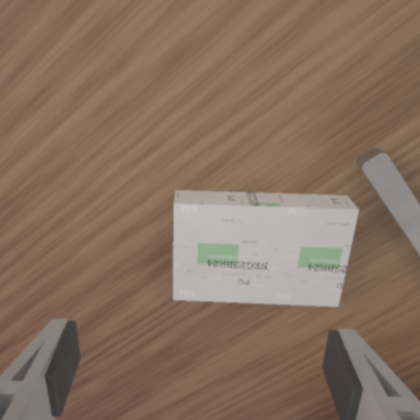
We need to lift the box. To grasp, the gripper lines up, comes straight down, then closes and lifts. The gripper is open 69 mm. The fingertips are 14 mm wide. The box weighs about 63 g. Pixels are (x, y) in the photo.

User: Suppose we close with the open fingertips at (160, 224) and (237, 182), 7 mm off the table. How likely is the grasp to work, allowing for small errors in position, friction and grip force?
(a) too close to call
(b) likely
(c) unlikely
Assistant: c
